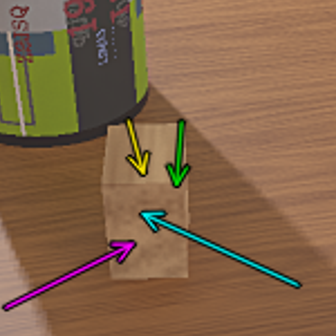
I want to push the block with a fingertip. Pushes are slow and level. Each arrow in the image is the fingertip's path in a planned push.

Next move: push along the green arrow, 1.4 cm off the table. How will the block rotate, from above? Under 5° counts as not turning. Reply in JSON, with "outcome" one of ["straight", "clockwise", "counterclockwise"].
{"outcome": "clockwise"}

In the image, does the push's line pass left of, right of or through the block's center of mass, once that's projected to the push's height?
Right of it

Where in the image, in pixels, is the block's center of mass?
(147, 200)

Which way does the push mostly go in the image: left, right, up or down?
down

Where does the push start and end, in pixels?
From (181, 121) to (176, 184)
